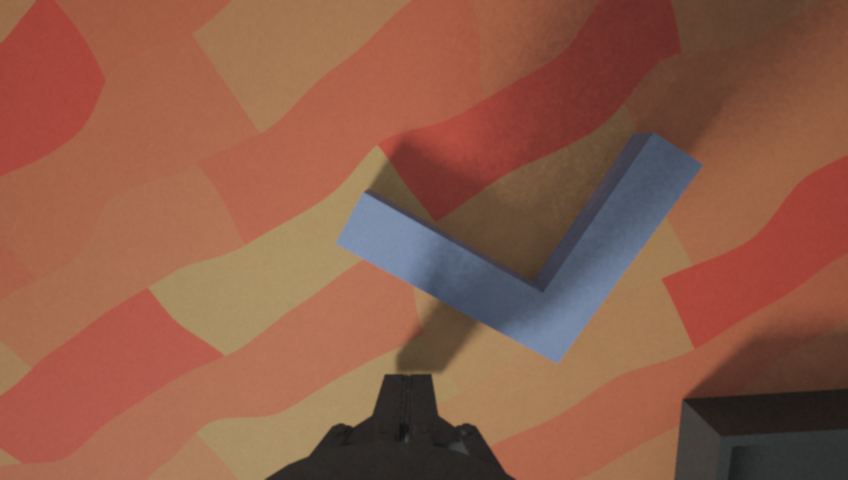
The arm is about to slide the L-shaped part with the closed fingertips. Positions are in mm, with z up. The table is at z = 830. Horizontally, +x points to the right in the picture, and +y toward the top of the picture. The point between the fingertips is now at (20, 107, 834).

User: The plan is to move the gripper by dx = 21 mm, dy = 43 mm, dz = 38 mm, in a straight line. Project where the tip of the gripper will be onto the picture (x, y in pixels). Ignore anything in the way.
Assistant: (469, 335)

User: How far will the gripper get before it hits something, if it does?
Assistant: All the way
